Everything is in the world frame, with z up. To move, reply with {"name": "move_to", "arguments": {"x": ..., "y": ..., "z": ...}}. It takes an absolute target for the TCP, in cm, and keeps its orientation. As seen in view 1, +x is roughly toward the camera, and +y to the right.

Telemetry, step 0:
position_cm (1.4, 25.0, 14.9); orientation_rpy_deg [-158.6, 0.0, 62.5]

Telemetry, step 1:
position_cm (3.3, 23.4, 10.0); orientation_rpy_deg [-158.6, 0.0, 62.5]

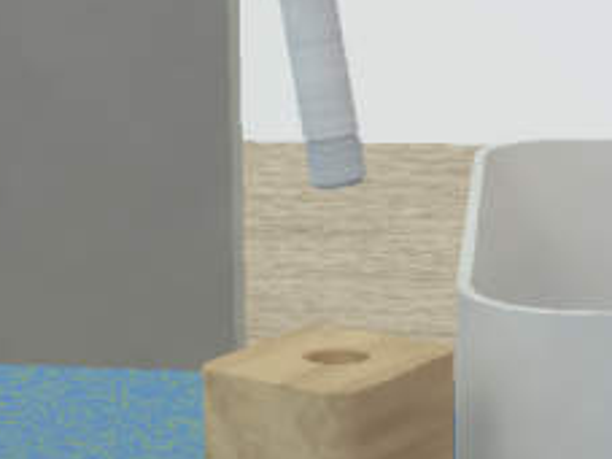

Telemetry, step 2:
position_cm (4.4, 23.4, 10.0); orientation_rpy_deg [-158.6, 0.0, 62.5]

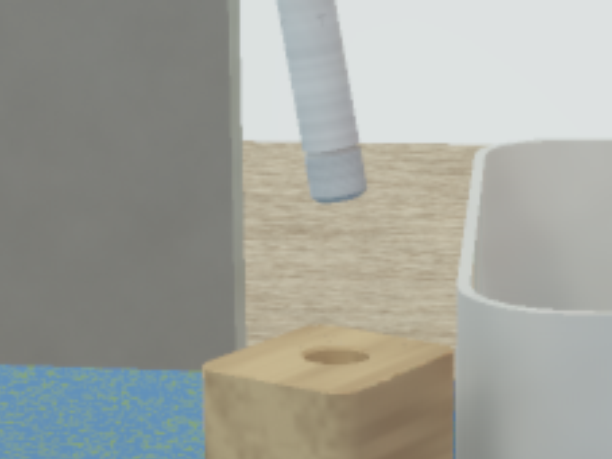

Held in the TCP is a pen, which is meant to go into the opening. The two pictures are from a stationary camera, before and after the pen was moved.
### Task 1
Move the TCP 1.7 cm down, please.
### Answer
{"name": "move_to", "arguments": {"x": 4.4, "y": 23.4, "z": 8.3}}
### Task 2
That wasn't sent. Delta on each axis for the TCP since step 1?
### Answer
(1.1, 0.0, 0.0)
